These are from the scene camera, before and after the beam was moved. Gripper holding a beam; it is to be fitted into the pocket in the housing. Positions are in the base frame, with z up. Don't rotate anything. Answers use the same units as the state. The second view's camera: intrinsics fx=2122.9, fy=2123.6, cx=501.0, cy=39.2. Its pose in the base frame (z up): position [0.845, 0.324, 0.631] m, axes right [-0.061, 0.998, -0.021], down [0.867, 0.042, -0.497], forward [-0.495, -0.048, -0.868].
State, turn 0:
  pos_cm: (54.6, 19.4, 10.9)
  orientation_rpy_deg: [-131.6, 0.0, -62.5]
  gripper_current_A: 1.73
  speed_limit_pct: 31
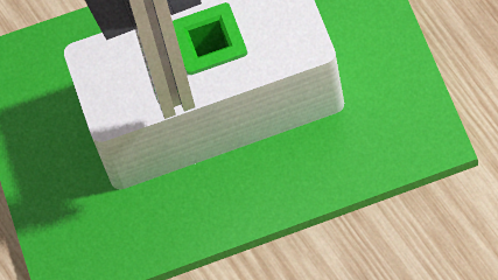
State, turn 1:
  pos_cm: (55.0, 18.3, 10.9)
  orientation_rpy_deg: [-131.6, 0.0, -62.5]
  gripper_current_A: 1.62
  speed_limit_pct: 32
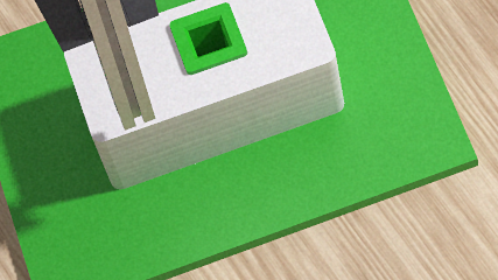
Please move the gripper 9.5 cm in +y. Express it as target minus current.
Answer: (0.0, 9.5, 0.0)
